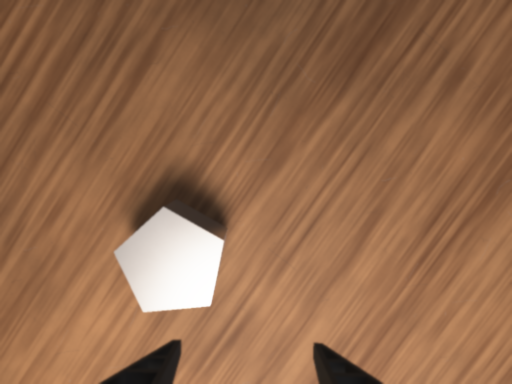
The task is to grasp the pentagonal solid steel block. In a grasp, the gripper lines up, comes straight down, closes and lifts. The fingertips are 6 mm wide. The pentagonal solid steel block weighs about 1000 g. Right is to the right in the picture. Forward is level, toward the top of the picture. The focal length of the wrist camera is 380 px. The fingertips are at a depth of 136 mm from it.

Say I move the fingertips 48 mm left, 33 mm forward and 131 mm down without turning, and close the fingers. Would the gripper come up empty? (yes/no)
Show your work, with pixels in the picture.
Open fingertips: (145, 205) and (214, 207)
Their height above the table: 18 mm
Way in: clear.
The fingers overlap it by 23 mm from their tips.
They meet a corner or a slope.
That's too steep for friction to hold.
Answer: yes
